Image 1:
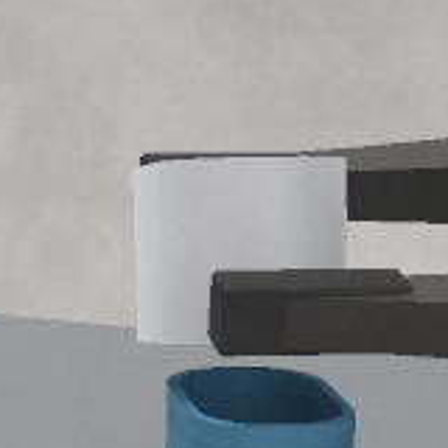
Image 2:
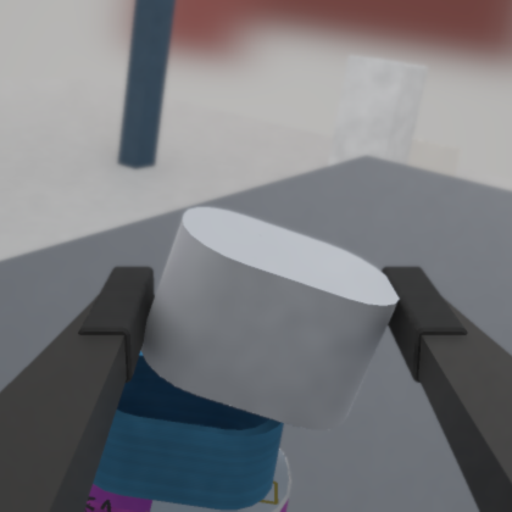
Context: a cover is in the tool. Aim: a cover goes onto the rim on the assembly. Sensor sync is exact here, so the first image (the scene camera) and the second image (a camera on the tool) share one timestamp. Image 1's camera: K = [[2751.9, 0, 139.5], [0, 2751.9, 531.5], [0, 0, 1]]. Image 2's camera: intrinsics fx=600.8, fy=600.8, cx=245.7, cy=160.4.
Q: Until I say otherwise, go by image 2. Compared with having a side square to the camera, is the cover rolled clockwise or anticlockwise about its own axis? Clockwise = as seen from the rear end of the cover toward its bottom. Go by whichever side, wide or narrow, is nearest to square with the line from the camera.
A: anticlockwise
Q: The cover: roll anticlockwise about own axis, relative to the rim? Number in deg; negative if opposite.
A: 1
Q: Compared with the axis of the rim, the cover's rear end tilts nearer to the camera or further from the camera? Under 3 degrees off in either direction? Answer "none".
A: none
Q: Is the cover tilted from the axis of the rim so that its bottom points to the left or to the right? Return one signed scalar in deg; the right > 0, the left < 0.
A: -11
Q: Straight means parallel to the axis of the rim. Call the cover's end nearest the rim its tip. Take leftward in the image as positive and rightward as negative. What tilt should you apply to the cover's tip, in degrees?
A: -11°
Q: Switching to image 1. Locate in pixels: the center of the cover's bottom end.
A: (240, 342)
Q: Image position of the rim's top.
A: (258, 396)
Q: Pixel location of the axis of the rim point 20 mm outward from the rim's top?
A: (262, 263)
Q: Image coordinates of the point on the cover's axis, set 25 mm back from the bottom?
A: (236, 176)
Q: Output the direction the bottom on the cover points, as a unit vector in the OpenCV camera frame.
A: [0.02, 1.00, 0.09]
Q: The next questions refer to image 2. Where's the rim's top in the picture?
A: (188, 389)
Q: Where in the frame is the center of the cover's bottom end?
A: (244, 369)
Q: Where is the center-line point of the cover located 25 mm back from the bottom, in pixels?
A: (287, 260)
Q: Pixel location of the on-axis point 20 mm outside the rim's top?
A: (201, 300)
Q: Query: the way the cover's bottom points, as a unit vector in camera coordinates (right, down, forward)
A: [-0.34, 0.92, 0.20]
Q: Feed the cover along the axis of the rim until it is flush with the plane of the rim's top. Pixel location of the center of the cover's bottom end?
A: (240, 394)
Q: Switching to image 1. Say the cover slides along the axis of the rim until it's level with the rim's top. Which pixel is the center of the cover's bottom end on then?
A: (239, 380)
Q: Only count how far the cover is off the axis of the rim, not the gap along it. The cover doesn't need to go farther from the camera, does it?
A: No, it doesn't.
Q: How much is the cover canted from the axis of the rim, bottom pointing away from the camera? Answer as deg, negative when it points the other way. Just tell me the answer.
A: -11
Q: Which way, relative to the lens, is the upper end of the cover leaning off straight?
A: Away from the lens
